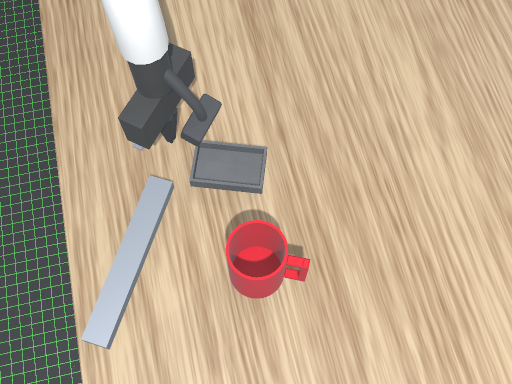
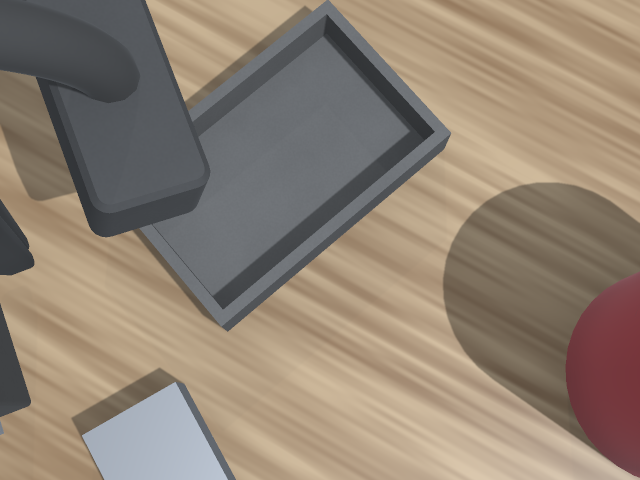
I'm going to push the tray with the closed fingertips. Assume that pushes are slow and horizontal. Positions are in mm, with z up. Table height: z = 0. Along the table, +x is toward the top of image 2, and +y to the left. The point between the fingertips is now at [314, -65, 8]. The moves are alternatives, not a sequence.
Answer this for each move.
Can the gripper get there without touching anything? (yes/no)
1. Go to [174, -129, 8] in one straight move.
no
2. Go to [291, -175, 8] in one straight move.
no
